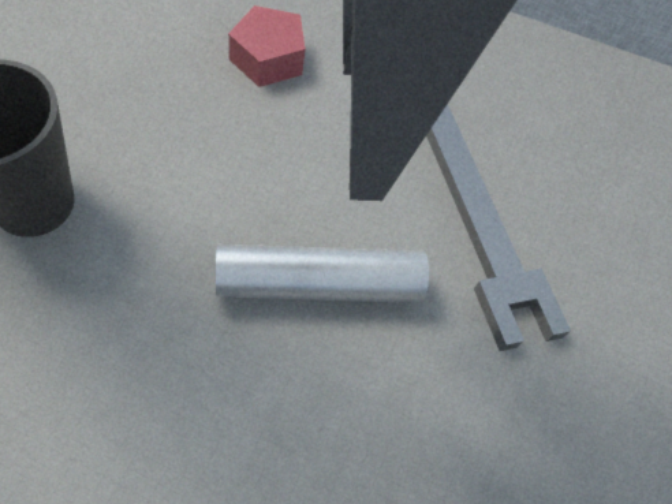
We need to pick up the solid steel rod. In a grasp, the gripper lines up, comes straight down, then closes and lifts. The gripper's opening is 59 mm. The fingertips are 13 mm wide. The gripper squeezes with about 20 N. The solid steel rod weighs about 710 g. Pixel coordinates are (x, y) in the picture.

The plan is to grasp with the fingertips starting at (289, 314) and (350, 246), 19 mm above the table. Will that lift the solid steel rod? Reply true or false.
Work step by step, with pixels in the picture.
Way in: a finger hits the solid steel rod at (360, 248).
Answer: false
